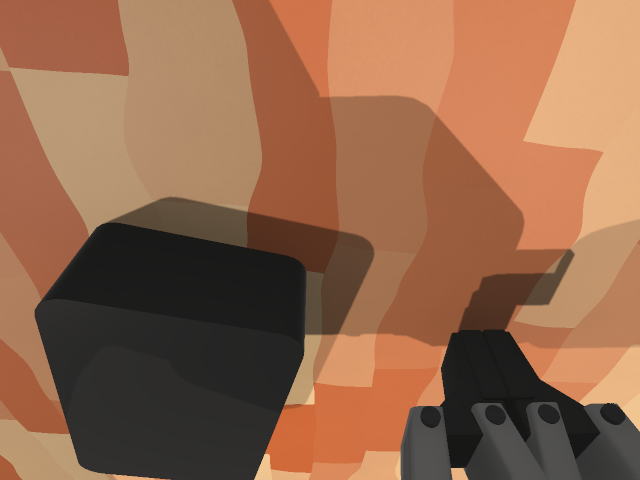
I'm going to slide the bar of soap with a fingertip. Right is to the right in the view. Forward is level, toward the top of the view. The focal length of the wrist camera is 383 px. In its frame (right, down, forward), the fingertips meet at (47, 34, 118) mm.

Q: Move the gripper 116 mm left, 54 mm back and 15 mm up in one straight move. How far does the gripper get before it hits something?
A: About 54 mm

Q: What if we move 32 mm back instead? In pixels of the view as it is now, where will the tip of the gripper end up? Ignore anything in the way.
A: (451, 405)

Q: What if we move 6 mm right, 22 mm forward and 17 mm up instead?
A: (542, 356)

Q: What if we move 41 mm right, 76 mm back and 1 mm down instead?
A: (524, 453)

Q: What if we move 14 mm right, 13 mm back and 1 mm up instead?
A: (507, 376)

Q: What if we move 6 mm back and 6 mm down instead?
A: (462, 347)
